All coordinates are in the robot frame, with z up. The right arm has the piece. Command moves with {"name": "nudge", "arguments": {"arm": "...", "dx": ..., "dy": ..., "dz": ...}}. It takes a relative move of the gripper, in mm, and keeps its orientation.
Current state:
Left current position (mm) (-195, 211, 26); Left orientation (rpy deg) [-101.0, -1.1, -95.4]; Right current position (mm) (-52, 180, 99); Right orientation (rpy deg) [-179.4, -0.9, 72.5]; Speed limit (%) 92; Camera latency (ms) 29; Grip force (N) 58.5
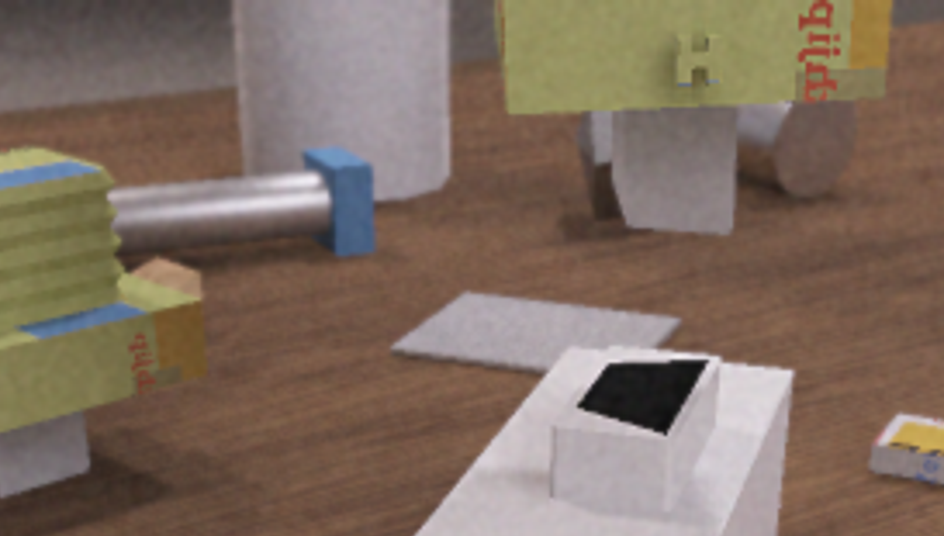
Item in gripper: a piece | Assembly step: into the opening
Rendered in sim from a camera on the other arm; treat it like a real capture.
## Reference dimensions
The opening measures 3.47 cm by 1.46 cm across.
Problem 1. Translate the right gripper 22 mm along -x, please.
{"name": "nudge", "arguments": {"arm": "right", "dx": -22, "dy": 0, "dz": 0}}
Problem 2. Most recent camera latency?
29 ms
